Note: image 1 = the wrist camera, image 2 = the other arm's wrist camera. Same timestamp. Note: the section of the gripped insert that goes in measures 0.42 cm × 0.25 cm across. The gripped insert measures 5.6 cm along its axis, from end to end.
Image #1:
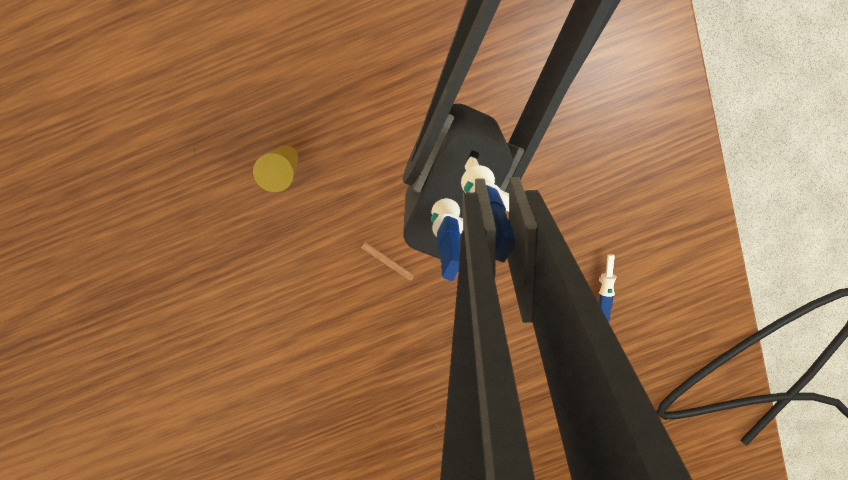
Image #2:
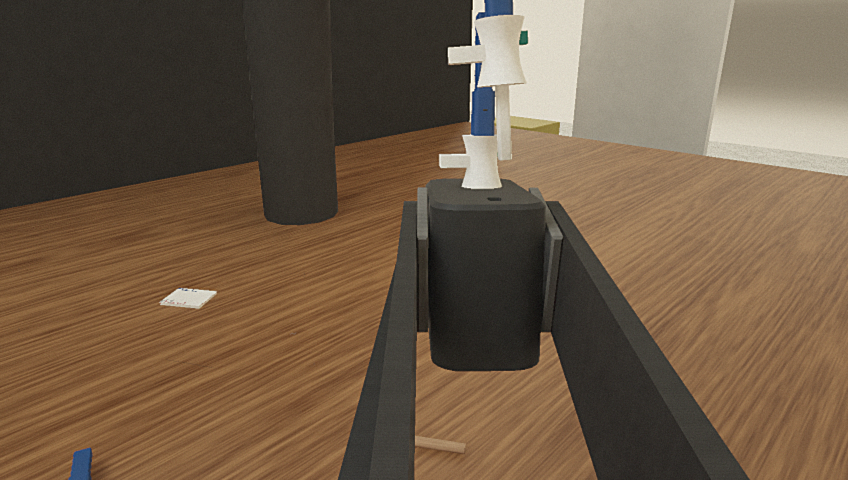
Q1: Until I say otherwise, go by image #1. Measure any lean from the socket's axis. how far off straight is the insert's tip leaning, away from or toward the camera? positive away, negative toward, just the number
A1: -2°
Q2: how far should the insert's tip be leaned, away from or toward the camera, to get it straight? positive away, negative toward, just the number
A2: +2°
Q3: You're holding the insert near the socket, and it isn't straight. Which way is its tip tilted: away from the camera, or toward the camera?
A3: toward
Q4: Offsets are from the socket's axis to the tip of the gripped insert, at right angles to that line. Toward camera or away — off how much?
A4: 1.5 mm toward the camera.
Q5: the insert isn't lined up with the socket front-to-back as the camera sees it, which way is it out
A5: forward, toward the camera
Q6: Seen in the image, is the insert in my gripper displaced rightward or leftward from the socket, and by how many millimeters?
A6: Leftward, 1.2 mm
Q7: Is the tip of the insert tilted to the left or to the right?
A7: The tip is tilted to the left.
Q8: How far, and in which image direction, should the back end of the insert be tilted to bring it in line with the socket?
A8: 3° to the left
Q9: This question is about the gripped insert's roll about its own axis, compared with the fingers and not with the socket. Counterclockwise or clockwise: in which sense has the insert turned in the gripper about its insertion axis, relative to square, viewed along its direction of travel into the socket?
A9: Clockwise
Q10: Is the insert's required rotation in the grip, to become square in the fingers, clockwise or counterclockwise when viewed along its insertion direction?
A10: Counterclockwise
